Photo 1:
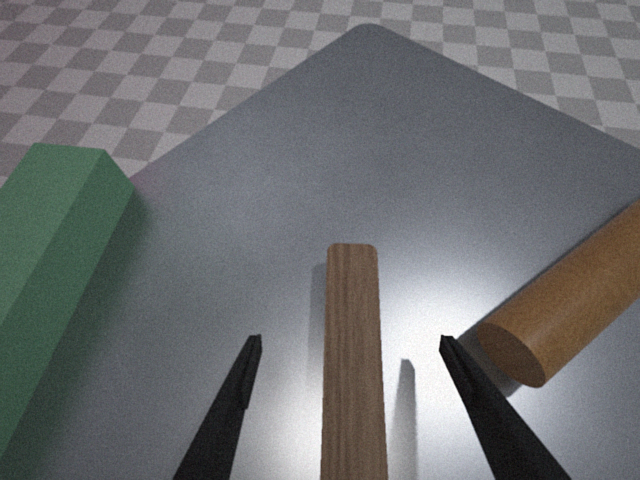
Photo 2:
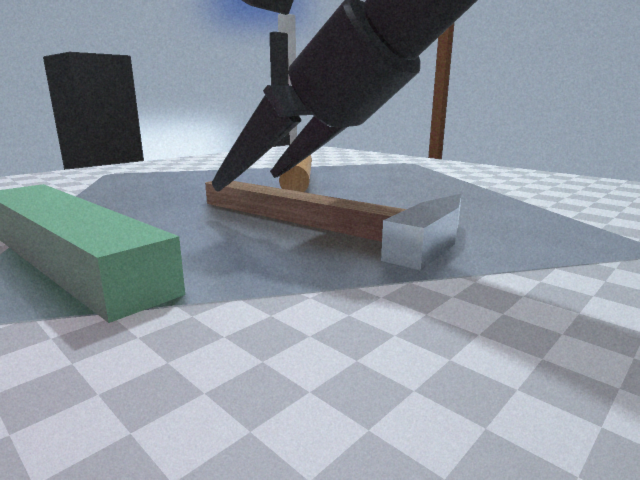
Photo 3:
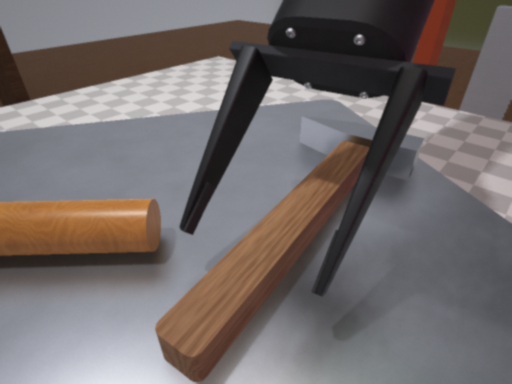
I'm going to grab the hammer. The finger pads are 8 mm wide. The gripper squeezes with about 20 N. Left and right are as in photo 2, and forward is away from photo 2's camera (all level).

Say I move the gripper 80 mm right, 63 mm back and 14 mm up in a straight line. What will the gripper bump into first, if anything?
Nothing
